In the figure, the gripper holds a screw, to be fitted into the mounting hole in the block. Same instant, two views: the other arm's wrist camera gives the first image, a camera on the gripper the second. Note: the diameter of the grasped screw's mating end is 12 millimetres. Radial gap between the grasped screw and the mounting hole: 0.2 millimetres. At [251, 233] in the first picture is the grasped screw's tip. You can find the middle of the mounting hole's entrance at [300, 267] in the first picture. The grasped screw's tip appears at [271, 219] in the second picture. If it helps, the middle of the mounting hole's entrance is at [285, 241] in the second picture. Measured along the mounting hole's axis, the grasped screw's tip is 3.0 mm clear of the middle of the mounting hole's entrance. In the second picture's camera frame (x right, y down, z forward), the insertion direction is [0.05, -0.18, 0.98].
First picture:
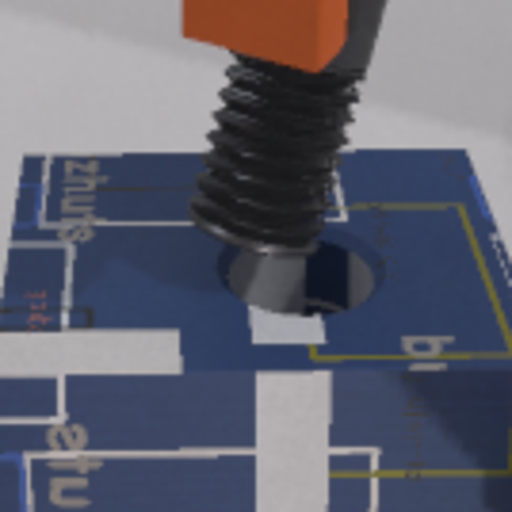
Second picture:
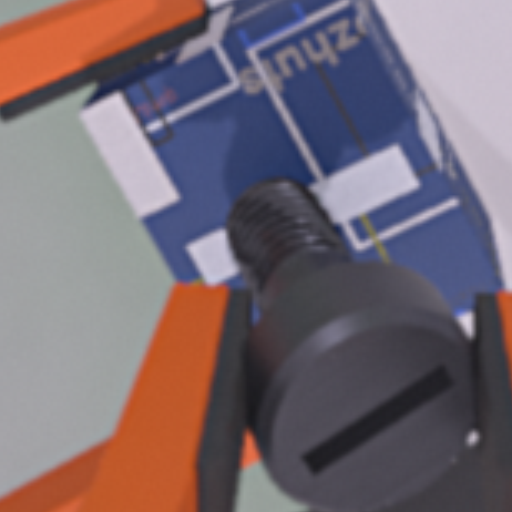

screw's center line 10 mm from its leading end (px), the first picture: [281, 121]
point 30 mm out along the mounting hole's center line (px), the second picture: [266, 370]
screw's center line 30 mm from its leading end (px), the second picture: [354, 375]
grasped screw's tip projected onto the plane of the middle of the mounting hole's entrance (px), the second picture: [273, 209]
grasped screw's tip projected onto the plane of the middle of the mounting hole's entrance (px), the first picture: [251, 263]
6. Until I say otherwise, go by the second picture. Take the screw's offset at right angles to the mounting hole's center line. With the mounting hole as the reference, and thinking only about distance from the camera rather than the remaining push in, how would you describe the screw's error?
Closer to the camera than the target
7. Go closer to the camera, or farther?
Farther.
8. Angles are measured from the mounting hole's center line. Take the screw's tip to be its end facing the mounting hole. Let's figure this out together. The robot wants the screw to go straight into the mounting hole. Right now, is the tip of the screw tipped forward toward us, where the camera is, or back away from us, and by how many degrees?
Forward toward us, 5 degrees.
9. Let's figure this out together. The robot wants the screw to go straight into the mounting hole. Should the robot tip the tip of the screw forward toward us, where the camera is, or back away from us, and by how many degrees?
Back away from us, 5 degrees.
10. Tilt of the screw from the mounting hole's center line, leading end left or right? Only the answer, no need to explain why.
left
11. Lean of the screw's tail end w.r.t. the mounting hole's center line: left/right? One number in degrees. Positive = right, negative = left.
20
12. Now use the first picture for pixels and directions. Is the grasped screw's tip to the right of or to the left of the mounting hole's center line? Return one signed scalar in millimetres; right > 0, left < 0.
-4.2
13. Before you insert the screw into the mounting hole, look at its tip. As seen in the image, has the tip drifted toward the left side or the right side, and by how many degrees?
The left side, 14 degrees
